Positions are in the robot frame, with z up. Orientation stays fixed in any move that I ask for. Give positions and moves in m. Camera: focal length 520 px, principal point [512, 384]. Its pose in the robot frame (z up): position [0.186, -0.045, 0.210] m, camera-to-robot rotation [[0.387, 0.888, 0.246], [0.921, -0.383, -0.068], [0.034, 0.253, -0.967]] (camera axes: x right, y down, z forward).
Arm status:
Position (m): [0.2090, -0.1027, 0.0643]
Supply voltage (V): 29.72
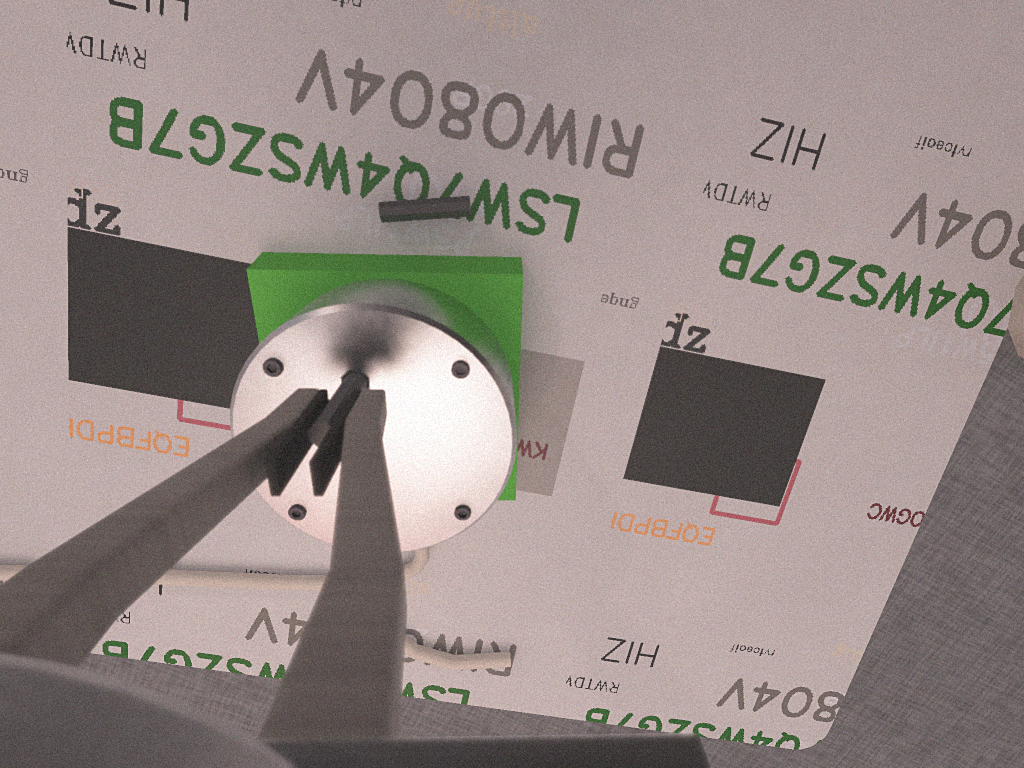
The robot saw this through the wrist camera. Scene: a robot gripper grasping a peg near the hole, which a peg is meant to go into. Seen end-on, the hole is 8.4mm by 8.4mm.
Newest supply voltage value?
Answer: 29.72 V

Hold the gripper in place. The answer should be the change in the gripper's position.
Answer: [0.0000, 0.0000, 0.0000]
